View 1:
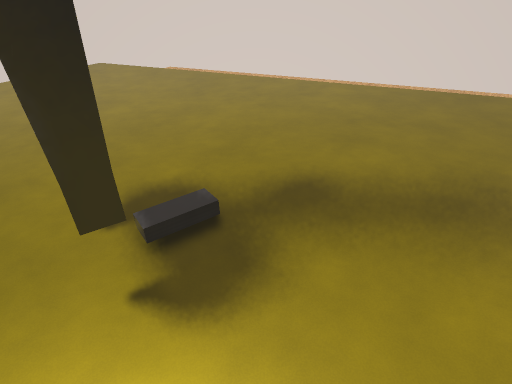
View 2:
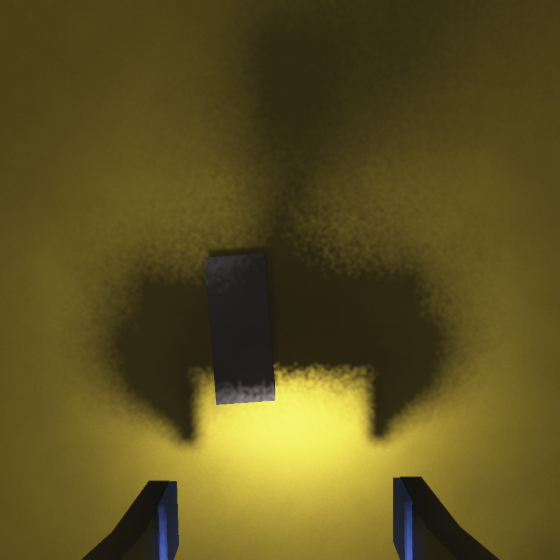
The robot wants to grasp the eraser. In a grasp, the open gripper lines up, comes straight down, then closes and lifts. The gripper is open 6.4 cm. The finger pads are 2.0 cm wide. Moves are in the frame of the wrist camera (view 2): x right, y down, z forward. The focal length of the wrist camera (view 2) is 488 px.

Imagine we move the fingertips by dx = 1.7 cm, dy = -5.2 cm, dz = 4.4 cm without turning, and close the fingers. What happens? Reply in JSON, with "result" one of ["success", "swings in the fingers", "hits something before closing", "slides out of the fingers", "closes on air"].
{"result": "hits something before closing"}

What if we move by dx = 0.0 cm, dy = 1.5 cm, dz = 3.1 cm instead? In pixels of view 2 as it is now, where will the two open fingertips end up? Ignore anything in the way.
(196, 512) and (372, 509)

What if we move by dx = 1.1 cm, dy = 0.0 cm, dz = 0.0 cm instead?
(215, 512) and (430, 509)

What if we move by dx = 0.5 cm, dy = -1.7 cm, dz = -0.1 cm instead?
(193, 455) and (409, 452)

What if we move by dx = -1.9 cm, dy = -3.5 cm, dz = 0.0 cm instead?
(114, 397) and (328, 393)

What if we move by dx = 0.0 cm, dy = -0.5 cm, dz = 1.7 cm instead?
(189, 473) and (380, 470)

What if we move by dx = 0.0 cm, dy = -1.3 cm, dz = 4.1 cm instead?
(200, 428) and (367, 425)

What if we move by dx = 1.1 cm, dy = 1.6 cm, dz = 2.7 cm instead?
(225, 520) and (406, 517)

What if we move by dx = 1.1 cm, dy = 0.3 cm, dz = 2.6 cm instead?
(226, 485) and (408, 482)
